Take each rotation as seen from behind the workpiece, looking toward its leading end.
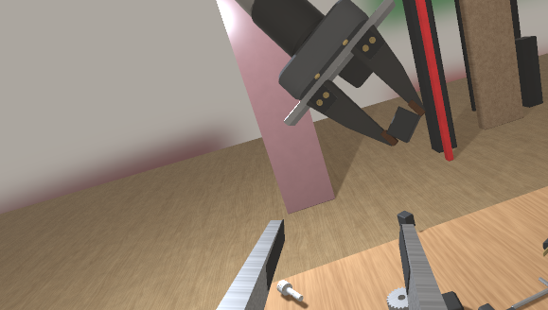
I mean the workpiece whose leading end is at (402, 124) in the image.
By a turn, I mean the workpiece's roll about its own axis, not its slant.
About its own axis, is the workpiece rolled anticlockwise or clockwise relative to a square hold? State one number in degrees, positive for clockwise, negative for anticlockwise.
17

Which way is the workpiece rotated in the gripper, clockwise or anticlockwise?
clockwise
